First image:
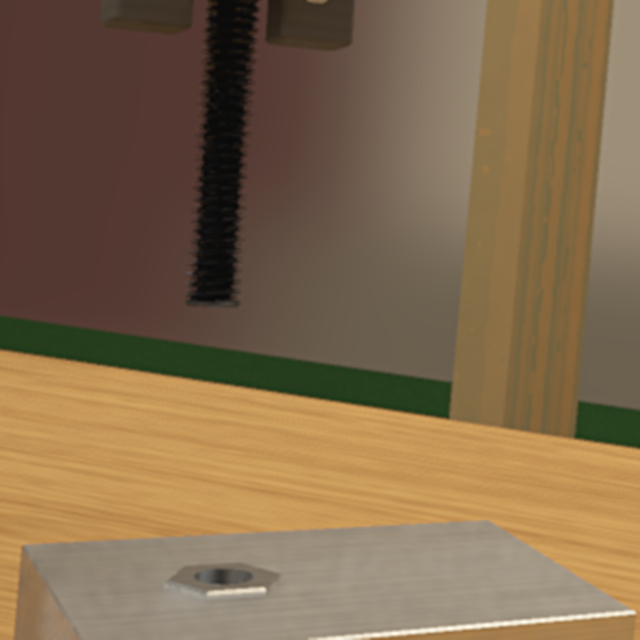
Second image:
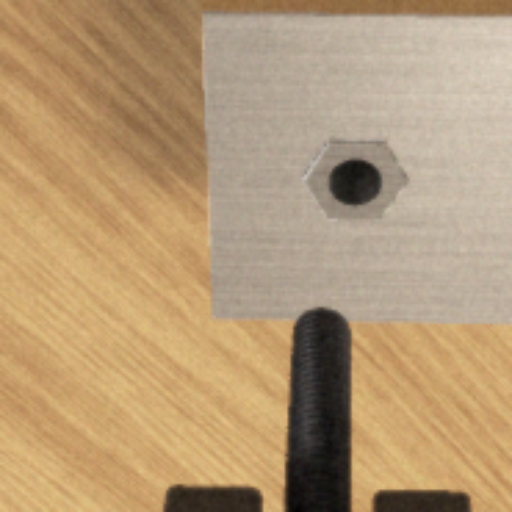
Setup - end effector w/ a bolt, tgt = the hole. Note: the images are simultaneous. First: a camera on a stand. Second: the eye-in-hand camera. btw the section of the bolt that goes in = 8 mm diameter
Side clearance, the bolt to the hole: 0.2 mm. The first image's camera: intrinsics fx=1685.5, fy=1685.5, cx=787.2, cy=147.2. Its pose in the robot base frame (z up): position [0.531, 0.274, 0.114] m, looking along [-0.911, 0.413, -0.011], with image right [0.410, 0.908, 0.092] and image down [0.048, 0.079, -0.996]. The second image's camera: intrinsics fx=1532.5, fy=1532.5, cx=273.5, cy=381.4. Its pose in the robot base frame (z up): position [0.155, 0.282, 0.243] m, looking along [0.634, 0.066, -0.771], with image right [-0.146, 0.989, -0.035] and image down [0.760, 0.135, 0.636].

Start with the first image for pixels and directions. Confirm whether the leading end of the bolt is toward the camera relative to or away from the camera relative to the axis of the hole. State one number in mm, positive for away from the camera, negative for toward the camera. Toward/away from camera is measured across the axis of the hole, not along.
0.0

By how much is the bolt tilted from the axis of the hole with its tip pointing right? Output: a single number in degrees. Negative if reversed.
1.1

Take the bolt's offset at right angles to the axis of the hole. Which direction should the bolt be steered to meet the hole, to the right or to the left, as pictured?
It should be steered to the right.

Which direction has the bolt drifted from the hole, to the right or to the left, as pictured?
It has drifted to the left.

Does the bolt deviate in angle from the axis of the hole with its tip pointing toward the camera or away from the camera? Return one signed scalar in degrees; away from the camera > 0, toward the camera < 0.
-3.4

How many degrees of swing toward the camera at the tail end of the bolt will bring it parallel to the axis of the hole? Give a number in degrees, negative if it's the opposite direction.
3.4

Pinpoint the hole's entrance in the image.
(224, 576)

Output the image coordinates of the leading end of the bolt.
(212, 306)

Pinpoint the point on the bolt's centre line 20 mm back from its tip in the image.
(221, 166)

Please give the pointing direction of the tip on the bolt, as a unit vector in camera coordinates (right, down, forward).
[-0.06, 1.00, -0.04]

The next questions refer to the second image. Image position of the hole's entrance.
(355, 182)

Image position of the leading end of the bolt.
(321, 330)

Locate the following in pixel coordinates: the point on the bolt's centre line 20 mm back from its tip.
(319, 421)

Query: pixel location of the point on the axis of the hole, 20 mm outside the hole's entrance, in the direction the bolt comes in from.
(355, 257)

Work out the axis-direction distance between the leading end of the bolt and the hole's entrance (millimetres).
39.0 mm

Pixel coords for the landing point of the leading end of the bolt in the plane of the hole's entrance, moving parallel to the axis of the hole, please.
(324, 175)

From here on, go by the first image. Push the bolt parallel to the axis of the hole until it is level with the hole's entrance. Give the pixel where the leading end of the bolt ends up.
(188, 576)

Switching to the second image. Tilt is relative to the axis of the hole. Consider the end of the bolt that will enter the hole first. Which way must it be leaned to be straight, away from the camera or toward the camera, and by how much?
Toward the camera, 3.6°
